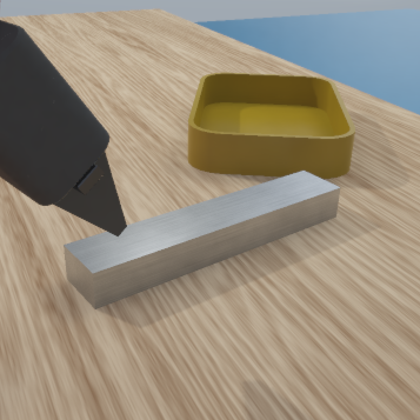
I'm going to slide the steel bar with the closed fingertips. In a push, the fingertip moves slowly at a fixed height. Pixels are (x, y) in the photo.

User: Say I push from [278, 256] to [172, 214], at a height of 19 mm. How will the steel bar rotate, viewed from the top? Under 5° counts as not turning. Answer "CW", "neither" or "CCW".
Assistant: CW
